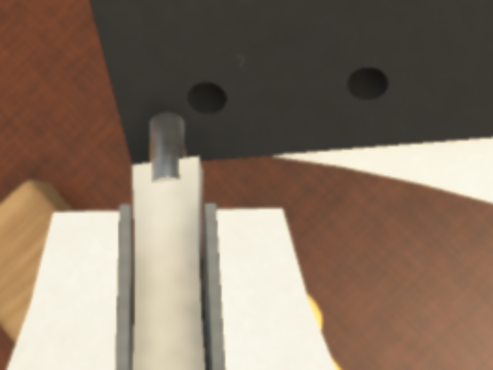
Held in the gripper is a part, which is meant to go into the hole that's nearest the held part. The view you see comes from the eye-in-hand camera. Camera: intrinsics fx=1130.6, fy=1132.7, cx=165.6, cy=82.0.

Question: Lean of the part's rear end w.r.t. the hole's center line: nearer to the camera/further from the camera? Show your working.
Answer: If it were straight, the part would be seen about 39° from end-on
It's seen about 47° from end-on
Its rear end leans 47 - 39 = 8° further from the camera, so its tip points nearer to the camera
Answer: Further
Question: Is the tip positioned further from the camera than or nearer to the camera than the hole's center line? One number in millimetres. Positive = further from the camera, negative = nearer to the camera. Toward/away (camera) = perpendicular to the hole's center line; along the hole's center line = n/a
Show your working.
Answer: Tip at (166, 123), hole at (207, 98)
Gap along the axis ≈ 3.3 mm
Pushed straight in, it lands at (169, 107)
Its miss has a component of 13.6 px further from the camera
Scale that way ≈ 6.58 px/mm
Offset = 13.6 / 6.58 = 2.1 mm
Answer: 2.1
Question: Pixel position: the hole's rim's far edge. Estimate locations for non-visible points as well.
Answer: (204, 113)
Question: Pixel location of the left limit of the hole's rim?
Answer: (187, 95)
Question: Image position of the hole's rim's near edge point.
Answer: (209, 82)
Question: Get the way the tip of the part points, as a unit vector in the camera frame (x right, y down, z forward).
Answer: [-0.01, -0.71, 0.71]
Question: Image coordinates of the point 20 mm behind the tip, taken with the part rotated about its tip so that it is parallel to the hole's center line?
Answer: (148, 242)
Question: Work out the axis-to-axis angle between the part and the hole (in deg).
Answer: 11°
